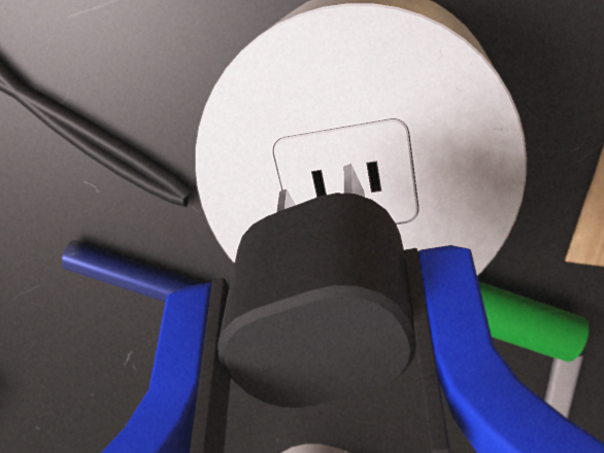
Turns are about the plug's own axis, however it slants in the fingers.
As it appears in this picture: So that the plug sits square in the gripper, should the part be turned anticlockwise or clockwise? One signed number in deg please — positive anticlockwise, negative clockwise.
-12
